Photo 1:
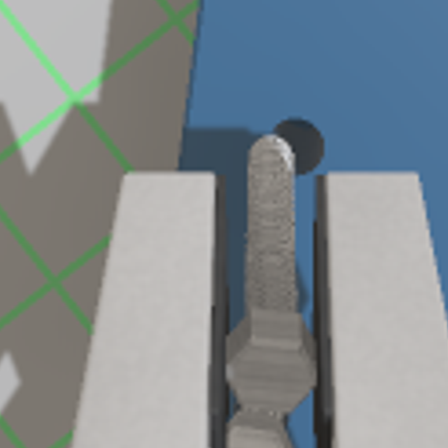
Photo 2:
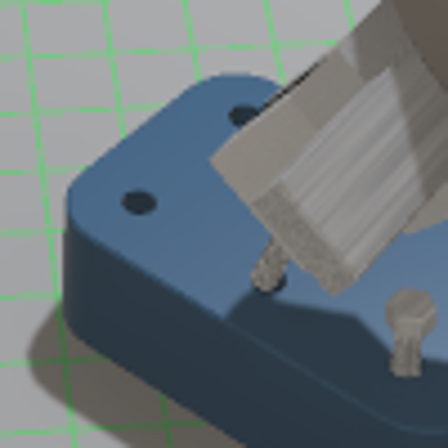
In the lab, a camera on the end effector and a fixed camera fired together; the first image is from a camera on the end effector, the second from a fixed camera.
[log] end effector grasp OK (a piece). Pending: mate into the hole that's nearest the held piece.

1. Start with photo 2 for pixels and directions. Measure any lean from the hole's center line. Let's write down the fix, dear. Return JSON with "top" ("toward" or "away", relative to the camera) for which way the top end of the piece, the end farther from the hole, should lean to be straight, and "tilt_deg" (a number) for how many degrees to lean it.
{"top": "away", "tilt_deg": 5}
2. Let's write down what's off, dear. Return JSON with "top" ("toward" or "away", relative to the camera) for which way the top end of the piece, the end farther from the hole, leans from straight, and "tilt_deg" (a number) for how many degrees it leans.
{"top": "toward", "tilt_deg": 5}
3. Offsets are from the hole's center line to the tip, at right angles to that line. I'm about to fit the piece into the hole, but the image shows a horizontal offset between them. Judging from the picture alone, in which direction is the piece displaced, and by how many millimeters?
Left, 0.9 mm.
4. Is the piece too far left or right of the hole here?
left
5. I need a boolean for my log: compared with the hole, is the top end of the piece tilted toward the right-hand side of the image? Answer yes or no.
yes
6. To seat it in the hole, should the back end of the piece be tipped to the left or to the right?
left
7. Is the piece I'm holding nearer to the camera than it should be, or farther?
It's nearer than it should be.
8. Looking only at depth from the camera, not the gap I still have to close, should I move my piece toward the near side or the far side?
Toward the far side.
